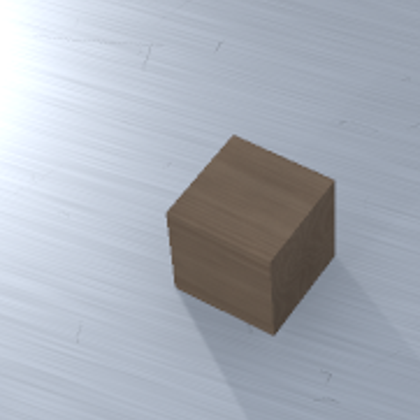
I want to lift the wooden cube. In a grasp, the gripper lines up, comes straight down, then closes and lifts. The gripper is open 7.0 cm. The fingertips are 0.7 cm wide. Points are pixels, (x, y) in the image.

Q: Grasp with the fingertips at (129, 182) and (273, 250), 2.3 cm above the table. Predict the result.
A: A finger hits the wooden cube on the way in.
